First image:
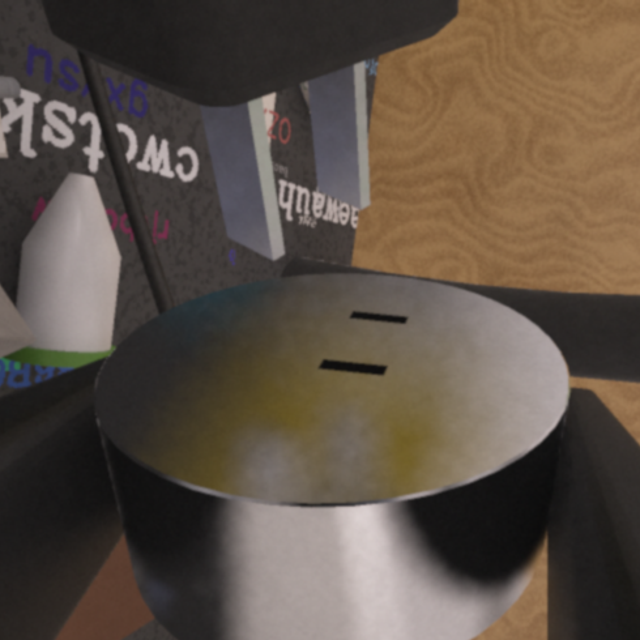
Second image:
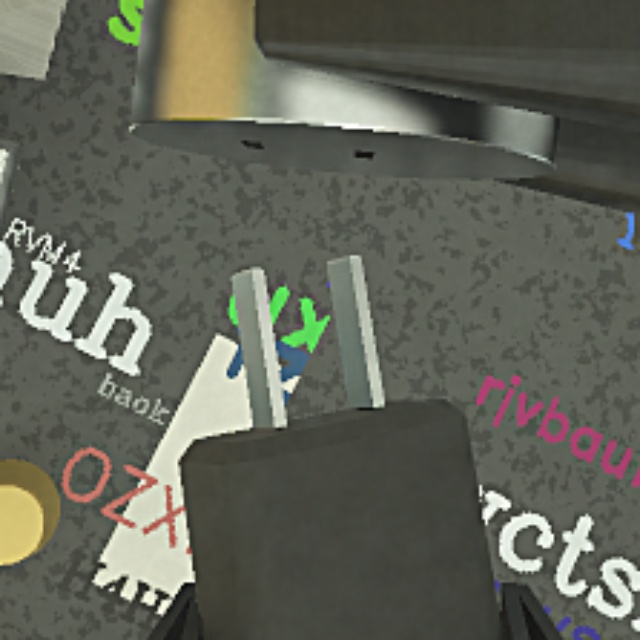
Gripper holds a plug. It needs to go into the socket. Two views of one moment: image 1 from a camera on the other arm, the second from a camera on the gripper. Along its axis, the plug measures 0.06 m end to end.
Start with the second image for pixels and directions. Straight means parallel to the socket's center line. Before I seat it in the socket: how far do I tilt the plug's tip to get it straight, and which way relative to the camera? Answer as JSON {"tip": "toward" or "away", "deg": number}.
{"tip": "toward", "deg": 2}
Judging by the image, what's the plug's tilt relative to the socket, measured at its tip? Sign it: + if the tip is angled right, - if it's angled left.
-14°
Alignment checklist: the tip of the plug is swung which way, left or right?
left
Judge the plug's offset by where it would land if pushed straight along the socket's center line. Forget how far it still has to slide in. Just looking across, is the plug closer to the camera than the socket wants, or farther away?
farther away
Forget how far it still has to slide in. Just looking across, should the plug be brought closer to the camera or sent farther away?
closer
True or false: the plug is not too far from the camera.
False
